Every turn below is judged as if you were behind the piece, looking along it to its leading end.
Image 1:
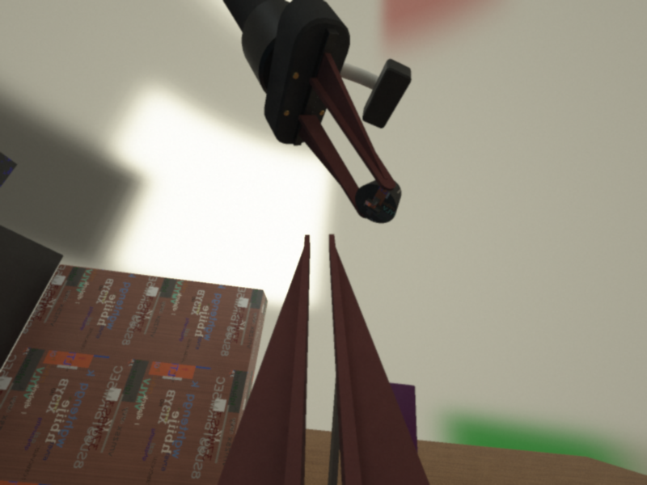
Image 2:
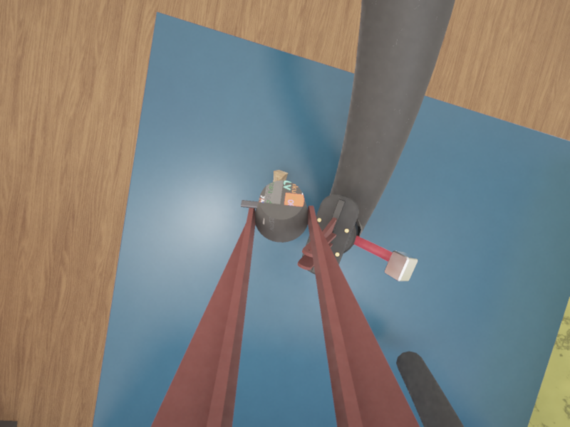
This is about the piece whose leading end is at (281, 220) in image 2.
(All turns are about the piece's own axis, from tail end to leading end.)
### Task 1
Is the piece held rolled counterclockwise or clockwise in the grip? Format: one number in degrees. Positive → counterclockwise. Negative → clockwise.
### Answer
-7.6

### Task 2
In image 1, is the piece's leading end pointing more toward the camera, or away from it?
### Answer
toward

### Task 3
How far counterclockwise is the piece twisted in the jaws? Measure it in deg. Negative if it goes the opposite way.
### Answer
-7.6
